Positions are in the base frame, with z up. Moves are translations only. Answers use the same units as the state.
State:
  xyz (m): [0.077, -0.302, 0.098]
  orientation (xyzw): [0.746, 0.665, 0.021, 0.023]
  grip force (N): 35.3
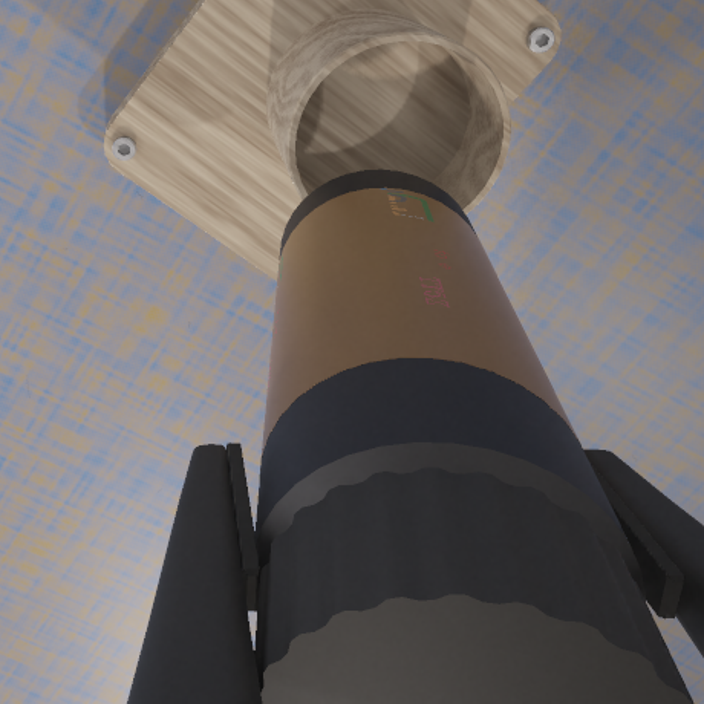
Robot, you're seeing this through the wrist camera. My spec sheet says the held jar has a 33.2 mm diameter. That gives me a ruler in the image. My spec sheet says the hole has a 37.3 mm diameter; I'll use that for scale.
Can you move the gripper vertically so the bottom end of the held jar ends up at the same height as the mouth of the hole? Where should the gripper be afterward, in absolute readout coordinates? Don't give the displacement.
[0.077, -0.302, 0.089]
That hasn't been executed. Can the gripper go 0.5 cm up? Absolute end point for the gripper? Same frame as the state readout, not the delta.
[0.077, -0.302, 0.103]
